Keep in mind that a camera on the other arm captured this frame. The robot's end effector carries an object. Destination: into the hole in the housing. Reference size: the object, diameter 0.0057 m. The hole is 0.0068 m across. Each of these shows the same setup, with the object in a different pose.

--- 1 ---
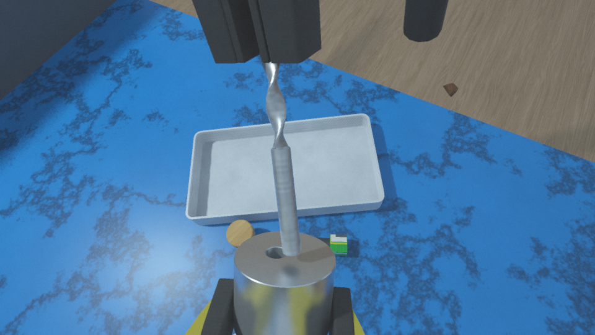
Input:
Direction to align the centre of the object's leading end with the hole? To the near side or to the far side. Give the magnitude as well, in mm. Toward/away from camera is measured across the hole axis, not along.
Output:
Far side, 4.9 mm
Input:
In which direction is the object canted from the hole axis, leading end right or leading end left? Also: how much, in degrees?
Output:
Right, 9°
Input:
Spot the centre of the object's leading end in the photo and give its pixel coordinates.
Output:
x=292, y=252
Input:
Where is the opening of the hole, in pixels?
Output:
x=276, y=252
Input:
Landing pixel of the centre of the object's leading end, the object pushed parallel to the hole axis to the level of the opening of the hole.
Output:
x=291, y=261

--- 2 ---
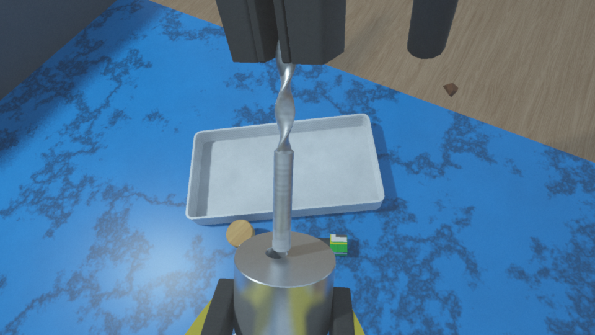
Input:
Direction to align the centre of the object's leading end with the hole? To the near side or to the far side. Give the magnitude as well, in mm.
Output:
Far side, 1.0 mm
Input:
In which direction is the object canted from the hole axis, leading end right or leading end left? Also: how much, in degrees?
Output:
Right, 1°
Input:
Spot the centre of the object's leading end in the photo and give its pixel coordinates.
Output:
x=281, y=248
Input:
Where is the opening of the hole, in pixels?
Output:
x=276, y=252
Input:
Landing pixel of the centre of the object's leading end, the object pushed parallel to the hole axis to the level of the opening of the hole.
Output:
x=281, y=254
